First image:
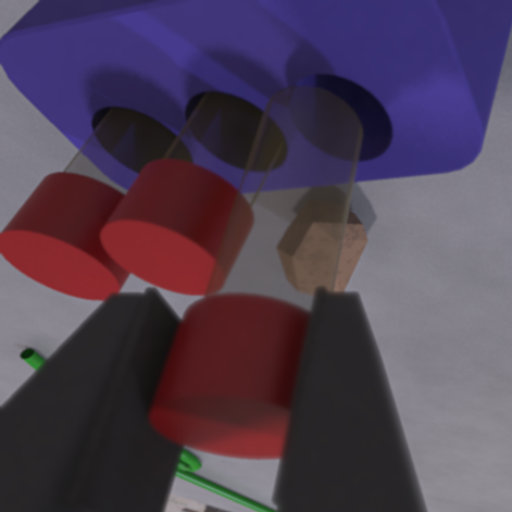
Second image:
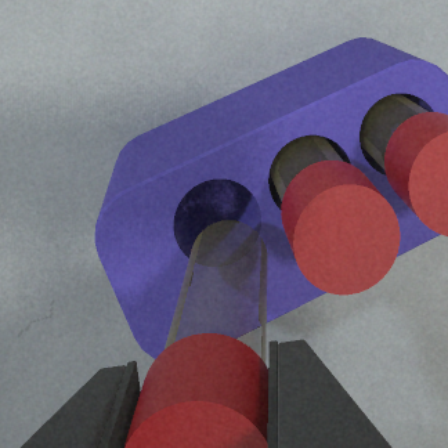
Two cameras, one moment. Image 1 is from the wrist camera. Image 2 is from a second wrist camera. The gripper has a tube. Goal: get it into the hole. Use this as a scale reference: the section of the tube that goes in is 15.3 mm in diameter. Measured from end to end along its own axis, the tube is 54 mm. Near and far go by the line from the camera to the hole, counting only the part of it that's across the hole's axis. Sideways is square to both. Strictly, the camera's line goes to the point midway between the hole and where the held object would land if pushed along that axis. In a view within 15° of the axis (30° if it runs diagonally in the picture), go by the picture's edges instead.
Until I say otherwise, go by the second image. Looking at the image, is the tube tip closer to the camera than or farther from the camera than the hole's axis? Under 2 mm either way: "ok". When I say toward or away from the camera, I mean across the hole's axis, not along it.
Farther
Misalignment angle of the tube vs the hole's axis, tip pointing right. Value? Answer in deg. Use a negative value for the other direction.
8
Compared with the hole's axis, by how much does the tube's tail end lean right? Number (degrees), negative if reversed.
-8
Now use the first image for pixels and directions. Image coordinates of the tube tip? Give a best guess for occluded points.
(315, 122)
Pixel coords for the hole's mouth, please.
(340, 120)
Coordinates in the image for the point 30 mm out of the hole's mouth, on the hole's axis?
(282, 251)
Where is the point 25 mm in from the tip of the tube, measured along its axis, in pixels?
(286, 239)
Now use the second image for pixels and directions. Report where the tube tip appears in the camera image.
(229, 256)
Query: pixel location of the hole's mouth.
(217, 222)
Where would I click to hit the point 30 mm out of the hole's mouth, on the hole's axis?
(228, 298)
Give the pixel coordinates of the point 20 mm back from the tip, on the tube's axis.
(221, 312)
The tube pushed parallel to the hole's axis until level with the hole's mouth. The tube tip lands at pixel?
(227, 242)
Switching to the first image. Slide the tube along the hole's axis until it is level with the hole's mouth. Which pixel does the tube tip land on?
(327, 98)
